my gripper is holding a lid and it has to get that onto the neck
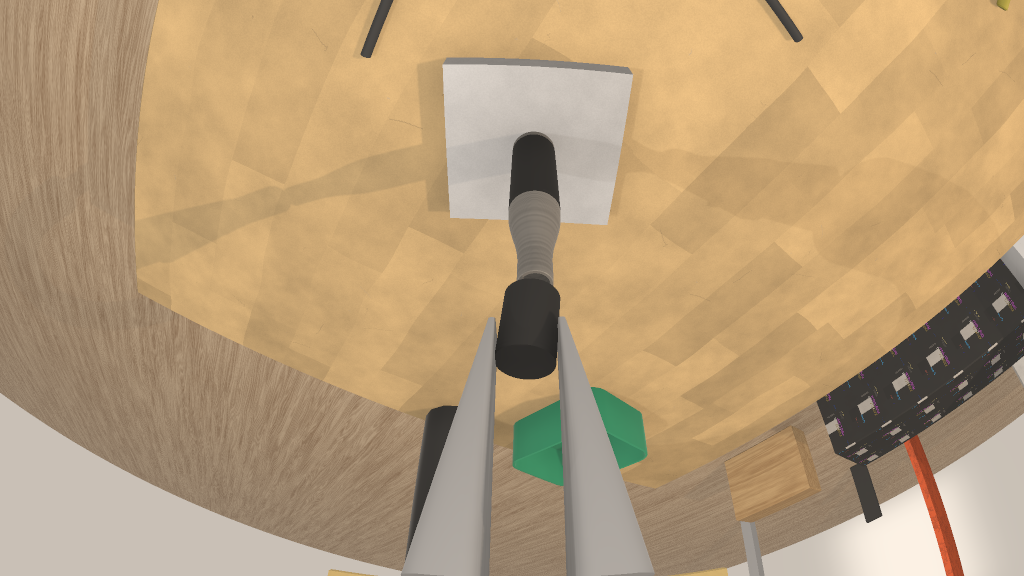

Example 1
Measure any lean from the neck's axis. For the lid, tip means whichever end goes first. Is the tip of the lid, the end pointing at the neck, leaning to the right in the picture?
Yes
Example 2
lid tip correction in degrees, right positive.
-5
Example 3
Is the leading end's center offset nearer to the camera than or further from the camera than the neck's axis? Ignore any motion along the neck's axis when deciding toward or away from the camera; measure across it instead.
nearer
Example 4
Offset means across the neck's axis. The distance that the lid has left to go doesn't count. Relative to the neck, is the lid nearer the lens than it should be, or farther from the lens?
Nearer
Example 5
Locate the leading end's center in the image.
[532, 297]
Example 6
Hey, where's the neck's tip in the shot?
[535, 284]
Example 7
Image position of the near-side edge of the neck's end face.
[535, 270]
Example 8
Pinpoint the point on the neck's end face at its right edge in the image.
[553, 284]
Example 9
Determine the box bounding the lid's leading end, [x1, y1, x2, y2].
[504, 277, 560, 315]
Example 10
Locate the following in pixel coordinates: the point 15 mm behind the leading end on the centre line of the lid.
[528, 329]
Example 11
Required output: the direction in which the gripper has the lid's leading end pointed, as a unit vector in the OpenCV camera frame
[0.11, -0.73, 0.68]
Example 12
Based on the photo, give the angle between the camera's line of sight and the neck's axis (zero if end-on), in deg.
43
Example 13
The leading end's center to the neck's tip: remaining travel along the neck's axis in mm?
8.0 mm
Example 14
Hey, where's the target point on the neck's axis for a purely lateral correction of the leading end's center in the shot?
[535, 299]
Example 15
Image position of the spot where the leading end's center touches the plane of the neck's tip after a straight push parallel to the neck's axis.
[532, 282]
